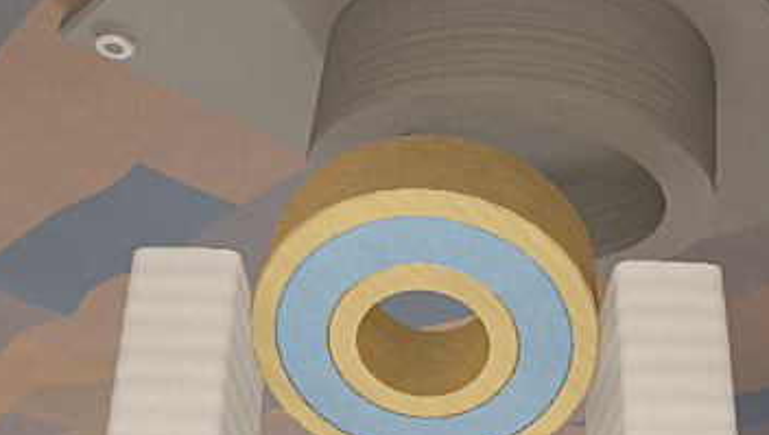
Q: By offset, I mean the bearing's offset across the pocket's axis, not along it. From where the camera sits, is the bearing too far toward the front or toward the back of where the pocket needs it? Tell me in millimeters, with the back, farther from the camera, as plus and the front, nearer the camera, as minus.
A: -4.6 mm
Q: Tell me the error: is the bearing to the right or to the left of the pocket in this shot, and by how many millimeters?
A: To the left, 6.9 millimeters
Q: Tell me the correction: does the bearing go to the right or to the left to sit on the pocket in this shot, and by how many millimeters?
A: To the right, 6.9 millimeters
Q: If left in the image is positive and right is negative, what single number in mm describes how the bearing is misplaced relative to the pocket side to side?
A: +6.9 mm
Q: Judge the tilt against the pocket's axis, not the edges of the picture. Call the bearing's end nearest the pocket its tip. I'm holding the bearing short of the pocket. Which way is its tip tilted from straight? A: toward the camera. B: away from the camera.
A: B
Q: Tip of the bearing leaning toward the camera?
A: No
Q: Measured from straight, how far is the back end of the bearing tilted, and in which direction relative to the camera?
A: 33°, toward the camera
